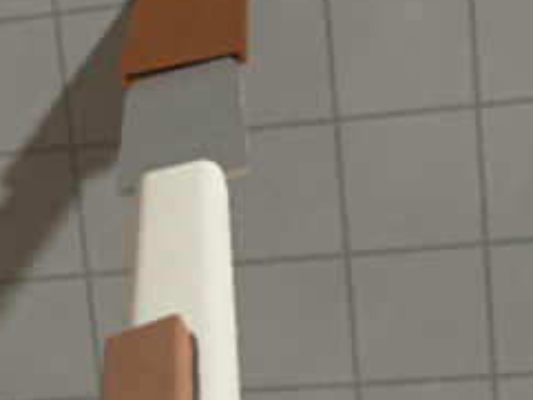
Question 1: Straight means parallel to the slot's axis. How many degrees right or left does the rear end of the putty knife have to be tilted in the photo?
3° left.
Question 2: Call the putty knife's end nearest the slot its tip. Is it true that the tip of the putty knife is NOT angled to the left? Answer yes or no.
no
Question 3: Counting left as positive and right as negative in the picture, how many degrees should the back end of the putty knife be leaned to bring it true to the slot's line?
3°
